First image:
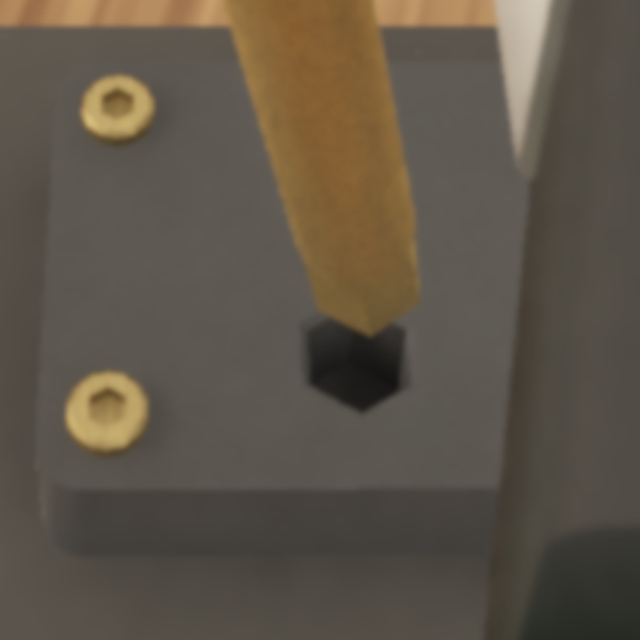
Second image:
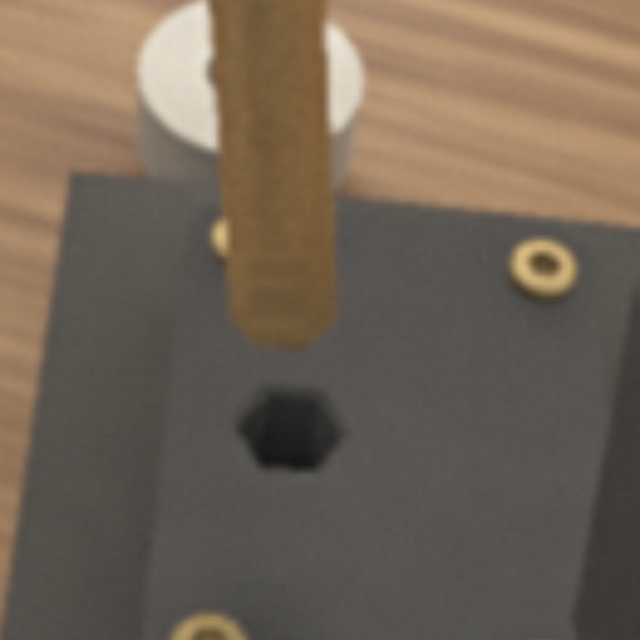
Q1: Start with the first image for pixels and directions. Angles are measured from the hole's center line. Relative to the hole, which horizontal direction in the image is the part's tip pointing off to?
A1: Right
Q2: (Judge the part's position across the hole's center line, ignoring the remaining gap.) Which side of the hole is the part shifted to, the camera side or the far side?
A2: The camera side, 1.7 mm.
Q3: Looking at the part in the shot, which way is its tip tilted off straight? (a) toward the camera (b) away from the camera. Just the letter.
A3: b
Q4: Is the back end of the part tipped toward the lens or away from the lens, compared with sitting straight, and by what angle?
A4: Toward the lens, 8.6°
